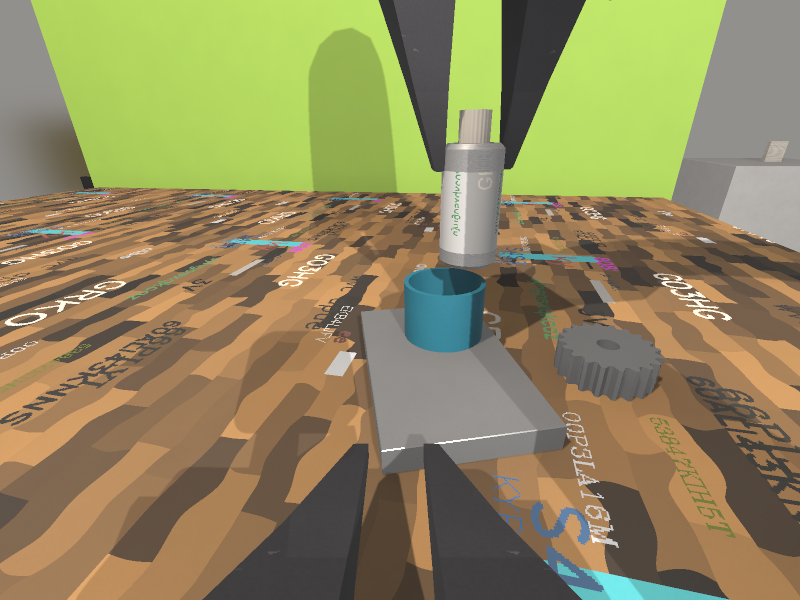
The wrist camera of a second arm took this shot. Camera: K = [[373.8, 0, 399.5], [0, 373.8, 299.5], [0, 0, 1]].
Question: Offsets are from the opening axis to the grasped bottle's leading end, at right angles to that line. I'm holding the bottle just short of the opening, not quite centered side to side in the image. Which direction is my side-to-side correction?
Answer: Leftward.
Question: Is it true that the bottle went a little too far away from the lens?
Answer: Yes
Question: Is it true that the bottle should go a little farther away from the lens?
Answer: No
